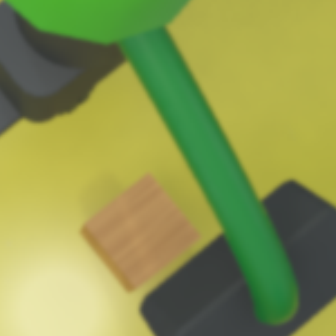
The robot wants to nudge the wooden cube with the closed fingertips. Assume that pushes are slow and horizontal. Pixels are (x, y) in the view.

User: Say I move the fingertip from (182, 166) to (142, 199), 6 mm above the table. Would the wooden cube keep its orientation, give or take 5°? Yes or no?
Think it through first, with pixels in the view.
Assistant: In the view, it goes mostly left.
The center of mass is at (138, 234). Projected to the push's height, it's at (135, 237).
The push's line passes above the center of mass.
Pushing left, above the center of mass, turns it counterclockwise.
Answer: No
